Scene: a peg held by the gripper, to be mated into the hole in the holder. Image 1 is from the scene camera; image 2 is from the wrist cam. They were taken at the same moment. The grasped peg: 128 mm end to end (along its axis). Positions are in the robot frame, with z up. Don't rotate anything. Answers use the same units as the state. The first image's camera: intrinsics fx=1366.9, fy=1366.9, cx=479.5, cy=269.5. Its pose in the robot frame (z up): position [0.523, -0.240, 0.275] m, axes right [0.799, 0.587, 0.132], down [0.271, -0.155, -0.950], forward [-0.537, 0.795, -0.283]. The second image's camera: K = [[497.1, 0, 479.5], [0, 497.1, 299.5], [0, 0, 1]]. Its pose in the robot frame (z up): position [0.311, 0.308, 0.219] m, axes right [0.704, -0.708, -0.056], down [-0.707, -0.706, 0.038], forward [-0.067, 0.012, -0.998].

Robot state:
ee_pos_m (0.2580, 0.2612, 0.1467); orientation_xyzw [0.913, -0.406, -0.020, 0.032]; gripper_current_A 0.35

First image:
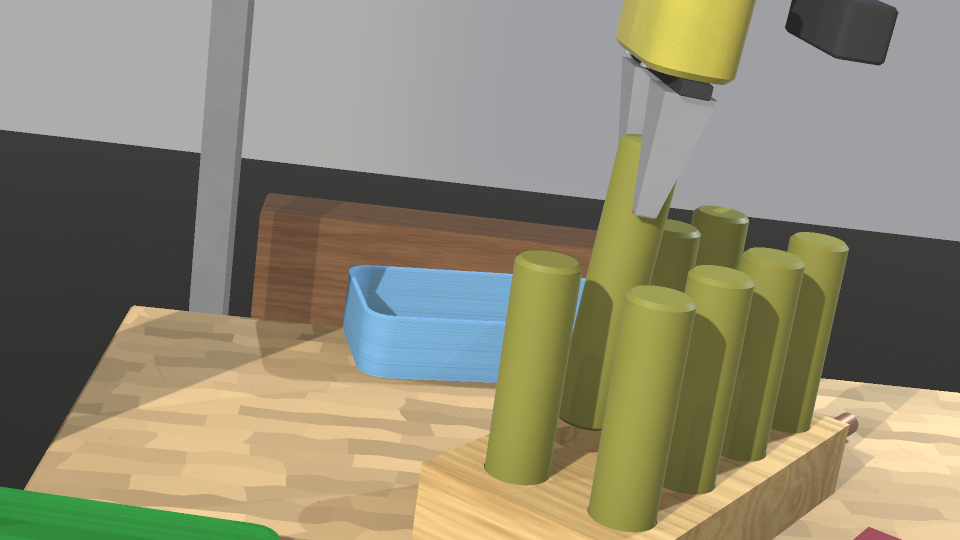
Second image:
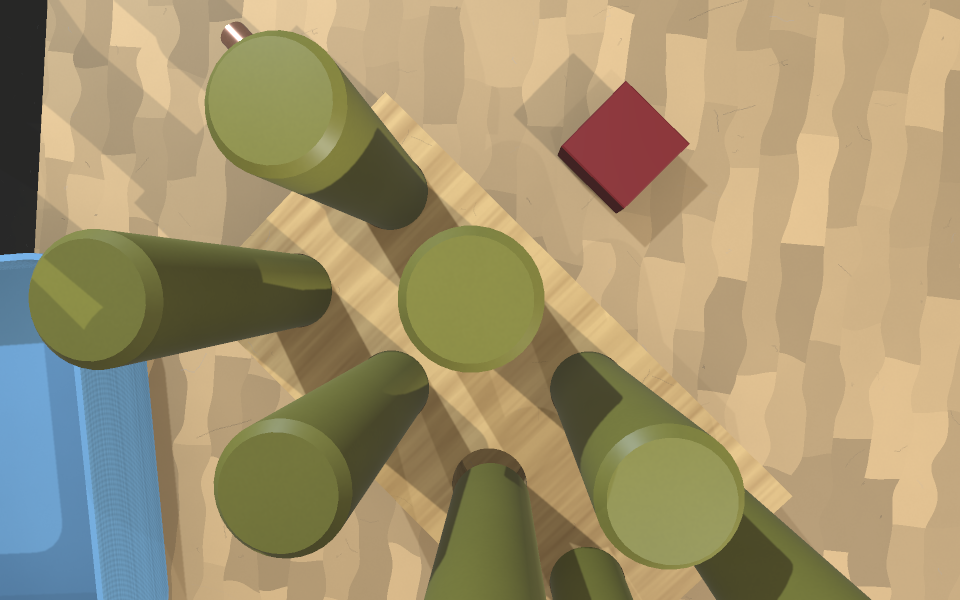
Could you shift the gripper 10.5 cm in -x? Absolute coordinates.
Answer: (0.1530, 0.2612, 0.1467)
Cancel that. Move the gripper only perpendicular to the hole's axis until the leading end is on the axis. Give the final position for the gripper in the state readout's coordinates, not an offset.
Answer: (0.2583, 0.2627, 0.1467)
